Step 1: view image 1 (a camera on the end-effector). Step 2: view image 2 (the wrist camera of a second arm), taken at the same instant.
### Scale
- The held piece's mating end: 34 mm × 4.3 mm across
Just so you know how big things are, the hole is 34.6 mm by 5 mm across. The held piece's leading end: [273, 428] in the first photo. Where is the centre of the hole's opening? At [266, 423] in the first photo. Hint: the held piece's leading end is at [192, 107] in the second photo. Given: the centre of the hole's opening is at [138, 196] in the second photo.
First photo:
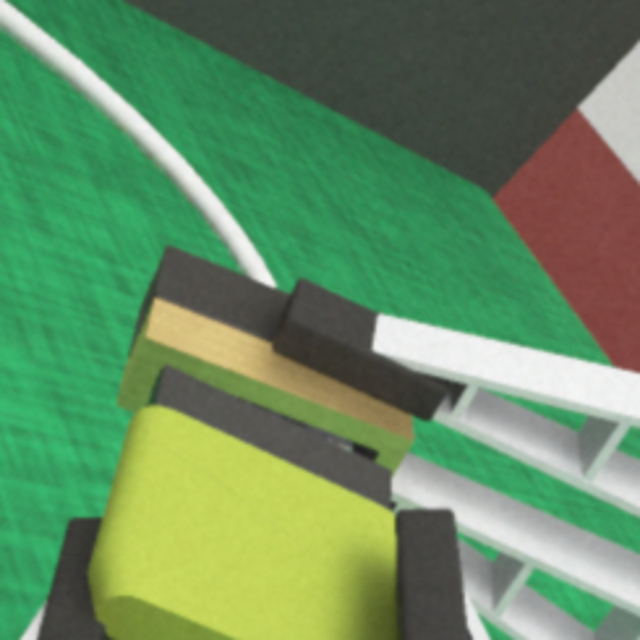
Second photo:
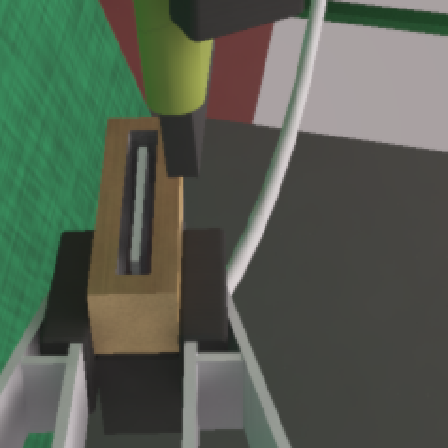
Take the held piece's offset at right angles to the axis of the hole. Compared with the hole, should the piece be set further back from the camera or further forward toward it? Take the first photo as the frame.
Further back
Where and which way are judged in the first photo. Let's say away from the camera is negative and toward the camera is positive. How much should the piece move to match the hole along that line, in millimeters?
-8.9 mm
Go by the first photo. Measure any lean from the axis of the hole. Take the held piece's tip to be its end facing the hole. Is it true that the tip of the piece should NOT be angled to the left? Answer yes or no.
no
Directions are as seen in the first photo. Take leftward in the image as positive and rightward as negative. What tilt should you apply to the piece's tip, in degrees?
2°
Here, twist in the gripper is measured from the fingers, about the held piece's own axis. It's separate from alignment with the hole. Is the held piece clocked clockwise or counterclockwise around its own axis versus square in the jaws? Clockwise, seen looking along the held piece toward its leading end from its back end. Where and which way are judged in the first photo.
Clockwise
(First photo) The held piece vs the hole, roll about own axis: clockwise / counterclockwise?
Clockwise
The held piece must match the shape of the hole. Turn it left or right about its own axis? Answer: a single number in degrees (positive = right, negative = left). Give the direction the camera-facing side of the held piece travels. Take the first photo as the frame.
-4
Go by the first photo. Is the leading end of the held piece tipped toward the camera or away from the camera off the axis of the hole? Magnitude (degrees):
Toward, 3°
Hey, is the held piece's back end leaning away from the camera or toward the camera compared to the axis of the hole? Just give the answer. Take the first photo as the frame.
Away
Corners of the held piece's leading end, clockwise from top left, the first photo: [165, 362], [391, 468], [375, 490], [152, 386]
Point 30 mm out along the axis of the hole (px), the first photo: [257, 548]
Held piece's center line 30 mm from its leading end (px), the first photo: [254, 576]
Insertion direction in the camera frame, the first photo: [0.00, -0.53, 0.85]
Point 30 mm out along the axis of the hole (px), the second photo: [126, 28]
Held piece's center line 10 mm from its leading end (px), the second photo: [187, 48]
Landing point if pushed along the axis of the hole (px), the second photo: [195, 186]
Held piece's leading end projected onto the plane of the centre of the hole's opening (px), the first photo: [277, 371]
